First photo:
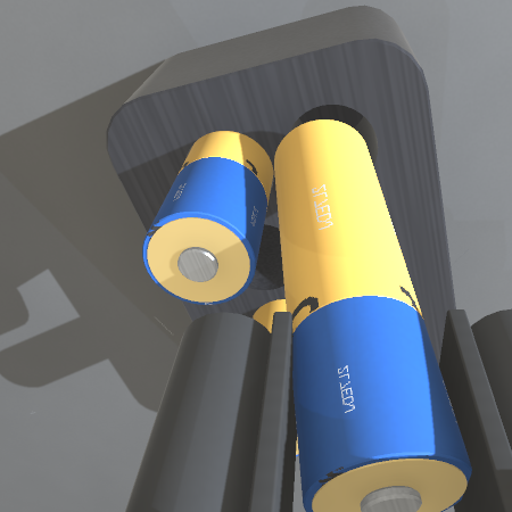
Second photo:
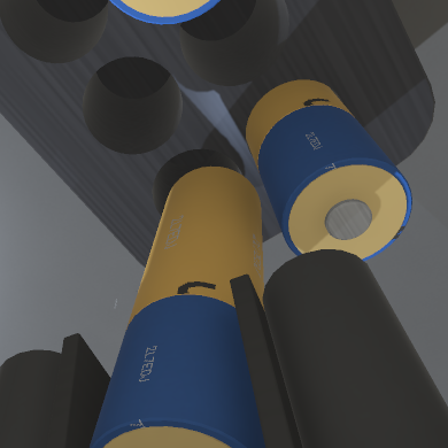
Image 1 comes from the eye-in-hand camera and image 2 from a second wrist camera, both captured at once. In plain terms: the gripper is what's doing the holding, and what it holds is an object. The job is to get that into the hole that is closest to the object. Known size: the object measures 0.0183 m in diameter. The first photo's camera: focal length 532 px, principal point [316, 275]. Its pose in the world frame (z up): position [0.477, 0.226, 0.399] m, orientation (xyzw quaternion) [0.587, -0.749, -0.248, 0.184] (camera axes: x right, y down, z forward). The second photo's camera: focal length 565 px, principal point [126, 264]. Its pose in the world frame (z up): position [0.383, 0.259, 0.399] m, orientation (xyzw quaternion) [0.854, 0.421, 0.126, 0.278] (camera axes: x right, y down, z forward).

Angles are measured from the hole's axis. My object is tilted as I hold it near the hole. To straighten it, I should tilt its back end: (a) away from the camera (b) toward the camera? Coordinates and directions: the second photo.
a
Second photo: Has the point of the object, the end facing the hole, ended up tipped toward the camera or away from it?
Away from it
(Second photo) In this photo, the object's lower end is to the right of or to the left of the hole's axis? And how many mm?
Right, 2.2 mm
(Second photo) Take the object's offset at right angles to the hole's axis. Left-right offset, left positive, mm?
-2.2 mm
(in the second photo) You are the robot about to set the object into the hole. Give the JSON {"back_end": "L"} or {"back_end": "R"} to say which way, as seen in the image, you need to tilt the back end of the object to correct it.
{"back_end": "R"}
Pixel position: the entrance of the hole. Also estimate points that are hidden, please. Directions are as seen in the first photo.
[331, 150]
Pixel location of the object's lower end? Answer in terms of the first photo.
[321, 162]
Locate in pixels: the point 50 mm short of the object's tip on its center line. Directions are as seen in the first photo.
[365, 379]
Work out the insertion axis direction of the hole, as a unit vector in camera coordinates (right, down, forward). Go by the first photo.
[0.02, -0.59, 0.81]
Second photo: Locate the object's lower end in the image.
[212, 210]
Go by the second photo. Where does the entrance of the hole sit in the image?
[198, 191]
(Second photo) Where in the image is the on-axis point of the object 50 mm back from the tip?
[188, 384]
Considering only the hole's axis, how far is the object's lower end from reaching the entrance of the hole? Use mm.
7.7 mm
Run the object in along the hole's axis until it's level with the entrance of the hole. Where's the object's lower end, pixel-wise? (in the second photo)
[208, 191]
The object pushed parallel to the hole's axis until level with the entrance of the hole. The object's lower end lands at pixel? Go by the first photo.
[321, 146]
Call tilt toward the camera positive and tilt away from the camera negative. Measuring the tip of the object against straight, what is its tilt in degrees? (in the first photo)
+9°
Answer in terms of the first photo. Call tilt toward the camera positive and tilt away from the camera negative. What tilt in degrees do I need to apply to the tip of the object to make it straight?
-9°
